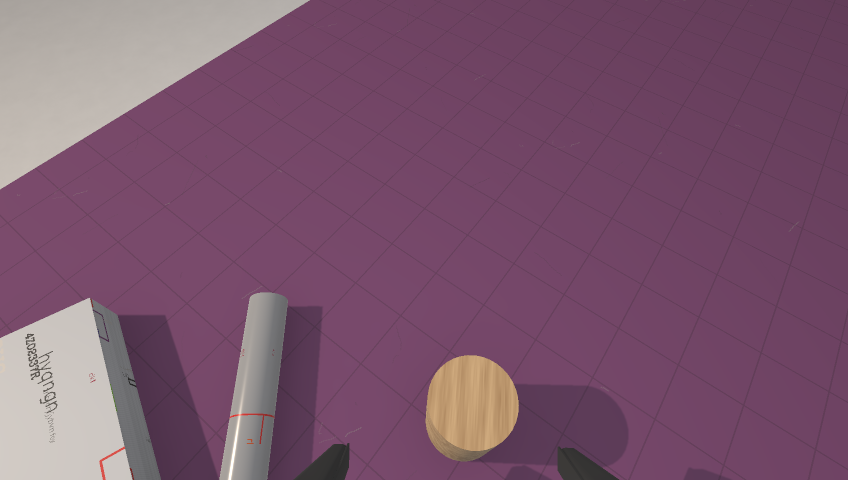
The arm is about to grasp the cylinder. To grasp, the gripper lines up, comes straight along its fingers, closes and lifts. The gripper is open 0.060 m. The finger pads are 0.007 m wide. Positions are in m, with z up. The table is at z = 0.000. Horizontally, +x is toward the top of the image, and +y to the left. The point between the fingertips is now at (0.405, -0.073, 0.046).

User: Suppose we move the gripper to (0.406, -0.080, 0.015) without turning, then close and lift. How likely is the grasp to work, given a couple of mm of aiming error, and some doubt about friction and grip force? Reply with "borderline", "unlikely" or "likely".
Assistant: unlikely

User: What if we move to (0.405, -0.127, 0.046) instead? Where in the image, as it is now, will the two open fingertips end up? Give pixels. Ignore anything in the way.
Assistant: (536, 454) and (743, 458)

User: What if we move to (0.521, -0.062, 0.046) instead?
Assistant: (348, 153) and (487, 155)
